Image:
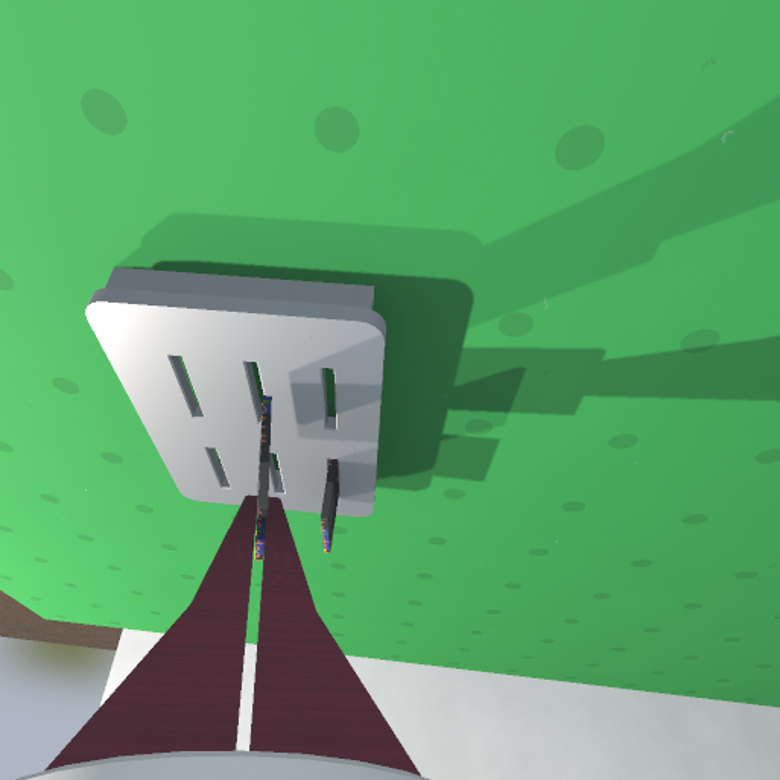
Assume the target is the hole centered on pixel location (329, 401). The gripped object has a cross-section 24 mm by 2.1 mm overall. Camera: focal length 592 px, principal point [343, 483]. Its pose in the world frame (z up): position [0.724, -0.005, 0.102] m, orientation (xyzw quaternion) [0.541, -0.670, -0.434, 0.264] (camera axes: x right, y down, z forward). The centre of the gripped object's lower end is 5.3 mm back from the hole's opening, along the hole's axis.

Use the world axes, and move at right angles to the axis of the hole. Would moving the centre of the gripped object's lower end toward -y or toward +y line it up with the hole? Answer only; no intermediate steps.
-y

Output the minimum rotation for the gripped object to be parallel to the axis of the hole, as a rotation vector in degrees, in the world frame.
[-10, -3, 0]

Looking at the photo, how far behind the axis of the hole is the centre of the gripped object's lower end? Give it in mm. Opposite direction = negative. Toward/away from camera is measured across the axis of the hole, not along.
9.0

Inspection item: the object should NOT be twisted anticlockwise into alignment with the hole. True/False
False

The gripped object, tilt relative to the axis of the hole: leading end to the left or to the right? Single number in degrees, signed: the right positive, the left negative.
-8

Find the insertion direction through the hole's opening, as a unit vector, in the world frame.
[0.00, 0.00, -1.00]

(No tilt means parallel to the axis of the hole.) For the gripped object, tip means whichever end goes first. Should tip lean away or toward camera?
toward

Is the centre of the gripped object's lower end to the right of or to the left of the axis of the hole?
left

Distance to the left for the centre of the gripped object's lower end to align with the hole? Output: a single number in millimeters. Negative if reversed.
-14.7

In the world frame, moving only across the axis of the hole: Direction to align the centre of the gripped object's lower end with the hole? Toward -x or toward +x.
+x

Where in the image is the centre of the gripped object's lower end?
[265, 427]

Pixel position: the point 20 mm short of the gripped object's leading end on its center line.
[262, 491]

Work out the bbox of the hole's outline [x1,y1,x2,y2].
[321, 368, 336, 430]

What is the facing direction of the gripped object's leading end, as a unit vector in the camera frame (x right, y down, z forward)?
[-0.04, -0.82, 0.57]

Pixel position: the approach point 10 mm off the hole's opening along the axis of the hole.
[324, 434]

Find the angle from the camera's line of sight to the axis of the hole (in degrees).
53°

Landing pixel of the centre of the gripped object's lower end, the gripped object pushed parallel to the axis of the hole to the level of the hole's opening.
[268, 410]

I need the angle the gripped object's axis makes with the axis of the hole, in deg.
11°
